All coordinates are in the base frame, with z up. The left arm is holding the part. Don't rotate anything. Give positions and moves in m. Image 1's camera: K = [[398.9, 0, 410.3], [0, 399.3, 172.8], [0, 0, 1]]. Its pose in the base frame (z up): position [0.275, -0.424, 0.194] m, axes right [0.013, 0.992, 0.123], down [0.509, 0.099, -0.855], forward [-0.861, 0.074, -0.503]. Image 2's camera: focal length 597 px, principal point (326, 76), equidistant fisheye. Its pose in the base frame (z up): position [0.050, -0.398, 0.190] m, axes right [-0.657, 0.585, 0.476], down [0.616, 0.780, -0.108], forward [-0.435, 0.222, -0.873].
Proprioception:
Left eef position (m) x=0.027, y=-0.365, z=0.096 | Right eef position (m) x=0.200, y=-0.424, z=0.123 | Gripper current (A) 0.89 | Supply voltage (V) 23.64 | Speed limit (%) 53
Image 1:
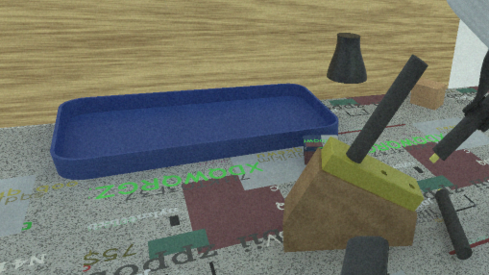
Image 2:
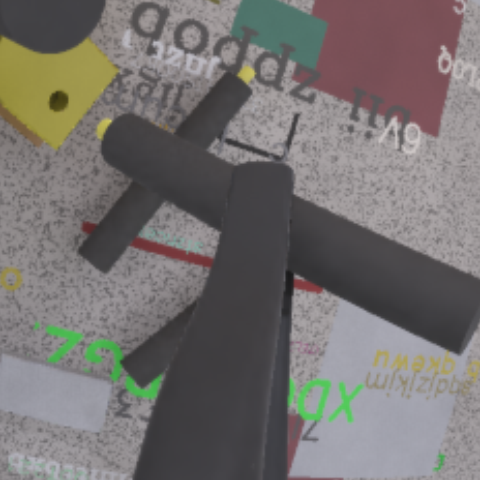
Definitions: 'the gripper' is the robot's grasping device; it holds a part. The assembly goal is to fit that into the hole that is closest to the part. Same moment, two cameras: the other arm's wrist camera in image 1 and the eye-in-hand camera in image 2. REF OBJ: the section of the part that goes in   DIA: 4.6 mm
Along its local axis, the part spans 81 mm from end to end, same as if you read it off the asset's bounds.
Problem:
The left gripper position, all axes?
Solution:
x=0.027, y=-0.365, z=0.096

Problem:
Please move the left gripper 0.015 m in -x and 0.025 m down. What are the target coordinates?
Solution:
x=0.012, y=-0.365, z=0.071
